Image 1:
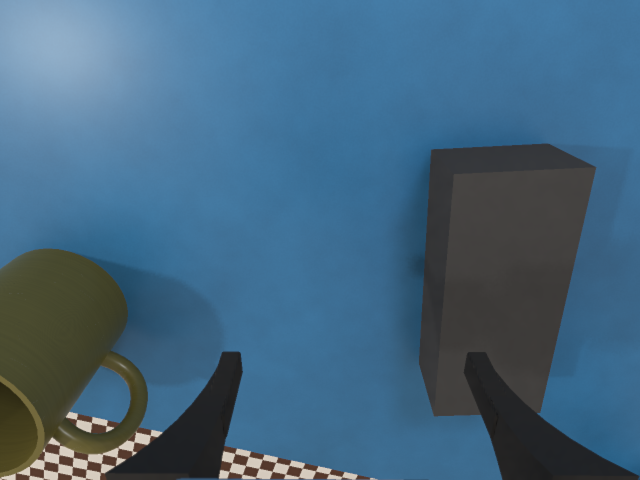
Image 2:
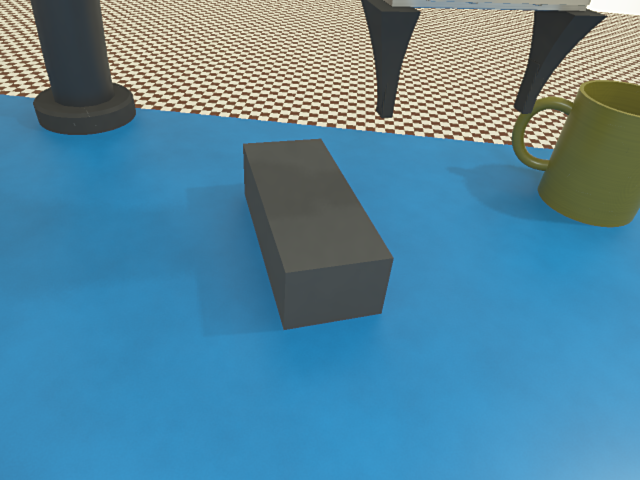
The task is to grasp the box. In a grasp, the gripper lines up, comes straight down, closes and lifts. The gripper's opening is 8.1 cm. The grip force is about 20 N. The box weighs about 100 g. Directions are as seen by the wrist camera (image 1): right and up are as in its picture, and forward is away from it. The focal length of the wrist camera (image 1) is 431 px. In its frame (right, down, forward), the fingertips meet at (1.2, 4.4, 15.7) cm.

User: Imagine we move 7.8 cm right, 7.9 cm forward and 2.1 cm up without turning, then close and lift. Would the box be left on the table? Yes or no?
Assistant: No
